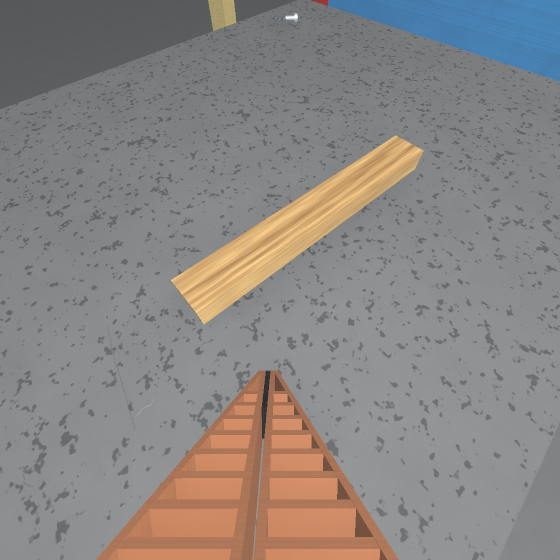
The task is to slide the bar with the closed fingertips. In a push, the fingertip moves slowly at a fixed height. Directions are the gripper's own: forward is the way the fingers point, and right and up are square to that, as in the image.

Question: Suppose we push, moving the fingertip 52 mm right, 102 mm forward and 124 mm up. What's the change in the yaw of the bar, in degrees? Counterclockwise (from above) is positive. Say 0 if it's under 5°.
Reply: 0
